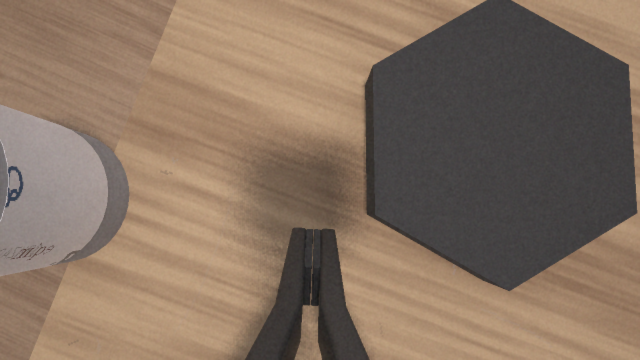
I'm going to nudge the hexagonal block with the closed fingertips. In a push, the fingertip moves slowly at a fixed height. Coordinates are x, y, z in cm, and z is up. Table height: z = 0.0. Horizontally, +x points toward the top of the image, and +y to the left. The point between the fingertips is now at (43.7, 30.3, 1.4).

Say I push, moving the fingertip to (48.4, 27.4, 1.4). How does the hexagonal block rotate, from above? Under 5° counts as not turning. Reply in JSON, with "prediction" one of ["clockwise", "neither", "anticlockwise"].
{"prediction": "clockwise"}

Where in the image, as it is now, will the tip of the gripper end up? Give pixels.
(409, 86)

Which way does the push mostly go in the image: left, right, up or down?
up
